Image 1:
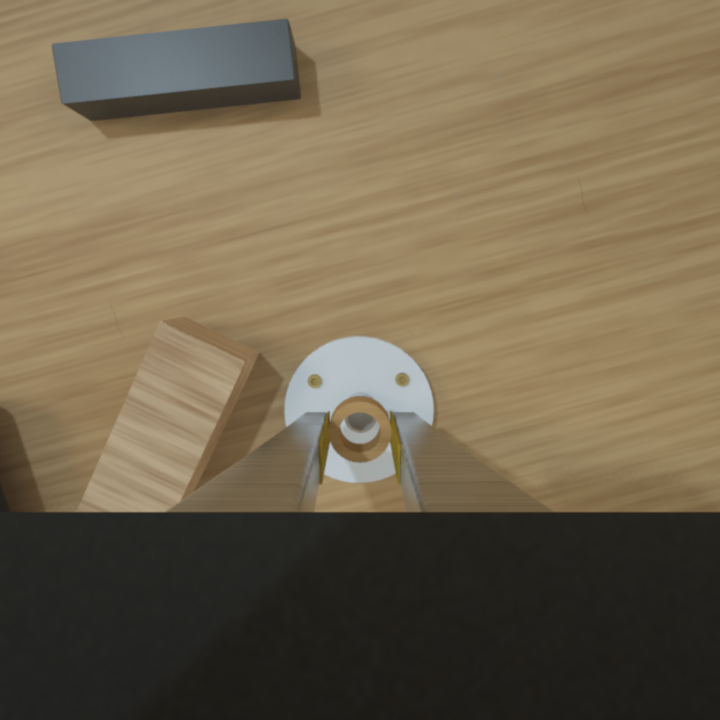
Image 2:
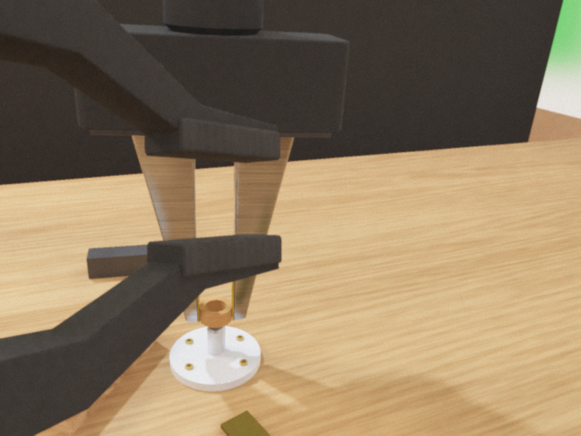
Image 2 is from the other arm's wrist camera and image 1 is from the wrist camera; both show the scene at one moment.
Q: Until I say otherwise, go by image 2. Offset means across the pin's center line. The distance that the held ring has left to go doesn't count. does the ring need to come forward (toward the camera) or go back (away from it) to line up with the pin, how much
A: back, 0.6 mm

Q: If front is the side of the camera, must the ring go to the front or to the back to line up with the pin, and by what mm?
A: To the back, 0.6 mm.
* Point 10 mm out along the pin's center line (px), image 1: (360, 425)
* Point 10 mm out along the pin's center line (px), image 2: (216, 312)
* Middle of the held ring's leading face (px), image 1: (359, 424)
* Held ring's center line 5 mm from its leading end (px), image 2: (215, 311)
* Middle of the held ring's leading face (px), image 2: (215, 318)
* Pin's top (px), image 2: (216, 326)
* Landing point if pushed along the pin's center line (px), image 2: (215, 327)

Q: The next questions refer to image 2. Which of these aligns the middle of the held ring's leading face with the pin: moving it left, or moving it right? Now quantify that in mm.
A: Right, 0.1 mm
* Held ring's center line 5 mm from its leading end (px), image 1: (359, 428)
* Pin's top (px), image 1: (360, 418)
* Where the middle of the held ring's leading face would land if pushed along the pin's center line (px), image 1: (359, 419)
